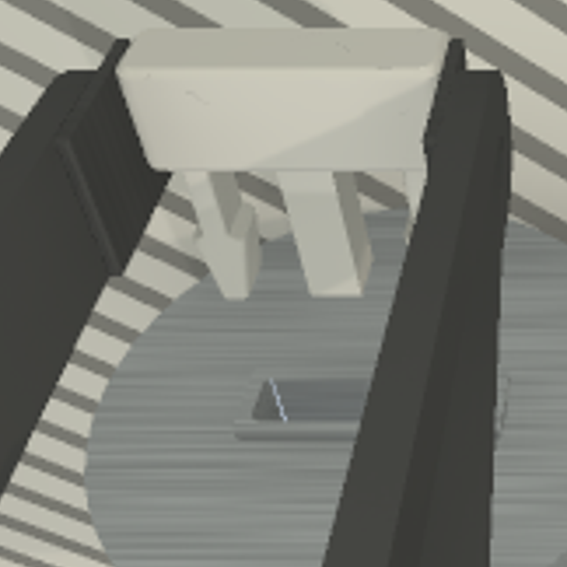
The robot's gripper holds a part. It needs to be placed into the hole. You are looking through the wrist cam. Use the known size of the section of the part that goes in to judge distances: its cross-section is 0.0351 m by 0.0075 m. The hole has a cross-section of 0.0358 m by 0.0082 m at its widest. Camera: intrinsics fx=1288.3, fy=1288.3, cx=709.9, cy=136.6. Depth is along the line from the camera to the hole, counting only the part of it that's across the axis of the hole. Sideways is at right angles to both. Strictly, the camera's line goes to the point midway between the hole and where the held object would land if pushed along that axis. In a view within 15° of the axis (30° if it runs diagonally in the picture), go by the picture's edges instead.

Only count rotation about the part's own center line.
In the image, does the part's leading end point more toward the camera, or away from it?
Away
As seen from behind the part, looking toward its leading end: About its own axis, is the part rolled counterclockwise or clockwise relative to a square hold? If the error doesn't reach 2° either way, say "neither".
neither
